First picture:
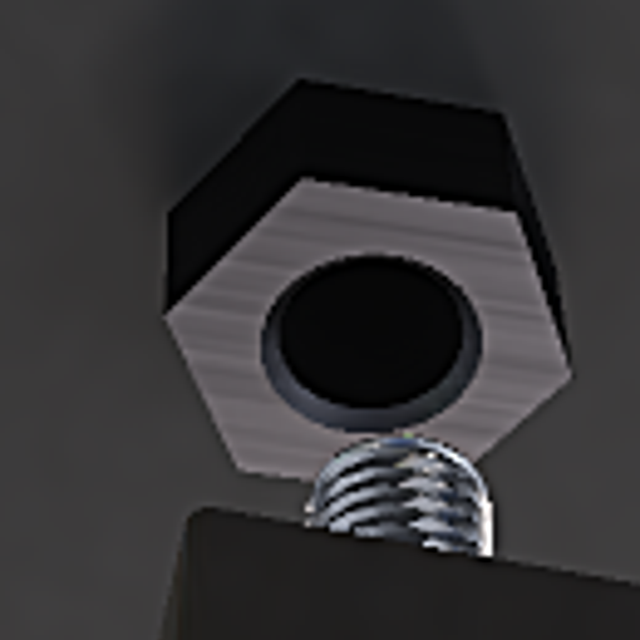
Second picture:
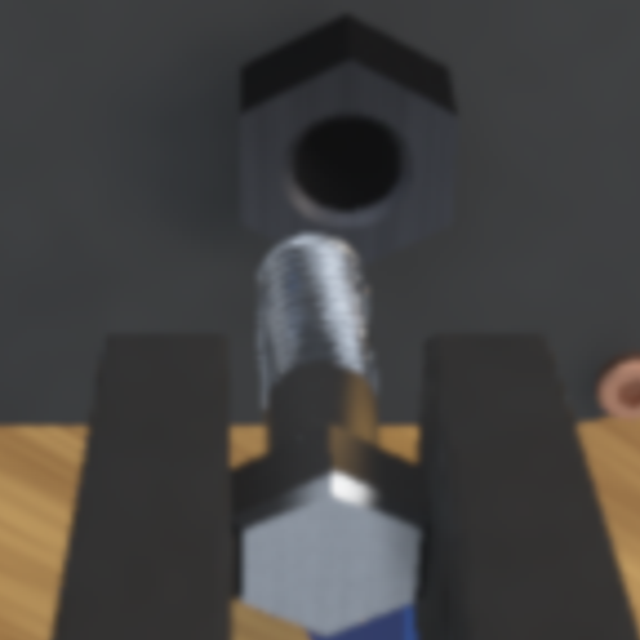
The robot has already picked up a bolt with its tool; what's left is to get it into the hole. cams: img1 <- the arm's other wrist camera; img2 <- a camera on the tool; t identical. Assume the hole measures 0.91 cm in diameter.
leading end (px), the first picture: [400, 500]
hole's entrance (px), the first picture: [371, 346]
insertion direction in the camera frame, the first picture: [-0.05, -0.70, 0.71]
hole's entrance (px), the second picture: [347, 171]
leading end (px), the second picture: [311, 276]
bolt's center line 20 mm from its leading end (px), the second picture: [323, 454]
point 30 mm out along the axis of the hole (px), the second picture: [365, 392]
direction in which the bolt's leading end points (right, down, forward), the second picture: [0.00, -0.66, 0.75]
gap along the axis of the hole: 1.5 cm
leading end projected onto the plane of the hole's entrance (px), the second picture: [306, 171]
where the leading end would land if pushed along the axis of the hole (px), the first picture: [385, 291]
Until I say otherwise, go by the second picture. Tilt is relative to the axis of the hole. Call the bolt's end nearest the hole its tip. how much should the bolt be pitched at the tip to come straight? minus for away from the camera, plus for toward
-3°
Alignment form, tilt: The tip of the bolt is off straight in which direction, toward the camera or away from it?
The tip is off straight by 3° toward the camera.
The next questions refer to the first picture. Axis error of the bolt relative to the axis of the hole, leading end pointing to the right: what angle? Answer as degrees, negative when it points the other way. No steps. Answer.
3
